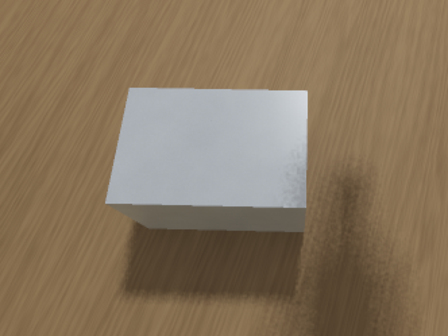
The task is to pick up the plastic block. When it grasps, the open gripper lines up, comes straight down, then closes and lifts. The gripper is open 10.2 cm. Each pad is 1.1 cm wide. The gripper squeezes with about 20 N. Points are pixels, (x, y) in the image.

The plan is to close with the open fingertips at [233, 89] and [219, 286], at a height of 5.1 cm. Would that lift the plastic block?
Yes
